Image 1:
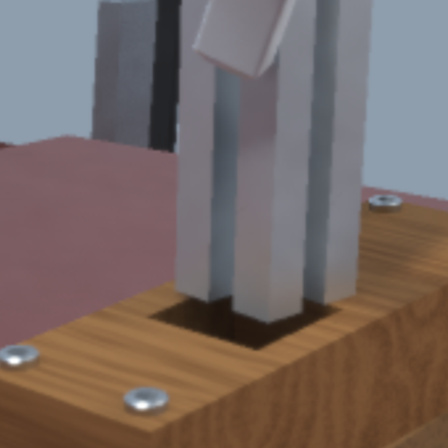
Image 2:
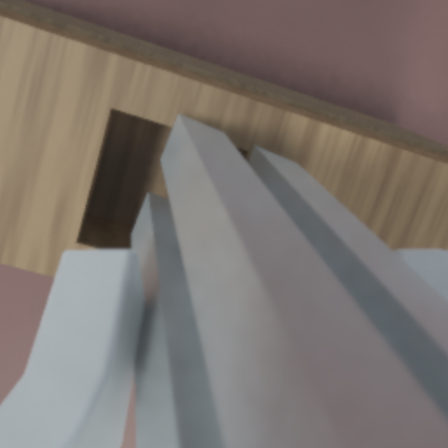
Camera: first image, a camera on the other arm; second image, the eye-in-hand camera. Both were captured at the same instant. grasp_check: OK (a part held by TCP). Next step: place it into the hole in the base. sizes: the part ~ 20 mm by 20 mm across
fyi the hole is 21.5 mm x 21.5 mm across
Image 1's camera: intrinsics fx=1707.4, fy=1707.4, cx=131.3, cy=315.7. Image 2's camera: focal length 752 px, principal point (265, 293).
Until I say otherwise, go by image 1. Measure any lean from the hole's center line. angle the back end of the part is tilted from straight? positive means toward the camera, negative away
-2°

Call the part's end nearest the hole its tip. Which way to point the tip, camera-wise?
Away from the camera.

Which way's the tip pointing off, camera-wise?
Toward the camera.

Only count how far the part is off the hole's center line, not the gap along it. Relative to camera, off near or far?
Far

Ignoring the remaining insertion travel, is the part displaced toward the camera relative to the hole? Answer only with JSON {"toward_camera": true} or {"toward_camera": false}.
{"toward_camera": false}

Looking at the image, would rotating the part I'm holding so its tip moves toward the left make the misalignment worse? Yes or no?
Yes

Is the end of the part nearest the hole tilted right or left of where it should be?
left

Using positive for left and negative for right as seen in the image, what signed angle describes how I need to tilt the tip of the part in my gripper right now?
-2°

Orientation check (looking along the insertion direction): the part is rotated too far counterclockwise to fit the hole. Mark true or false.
False

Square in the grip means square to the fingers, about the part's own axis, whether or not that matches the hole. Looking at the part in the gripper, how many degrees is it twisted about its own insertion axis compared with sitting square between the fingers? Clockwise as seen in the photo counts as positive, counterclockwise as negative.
24°

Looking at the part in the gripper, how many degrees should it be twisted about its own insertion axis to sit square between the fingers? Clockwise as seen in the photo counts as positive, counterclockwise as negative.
-24°

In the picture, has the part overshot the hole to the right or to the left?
It has overshot to the right.

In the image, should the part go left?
Yes

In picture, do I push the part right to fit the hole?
No
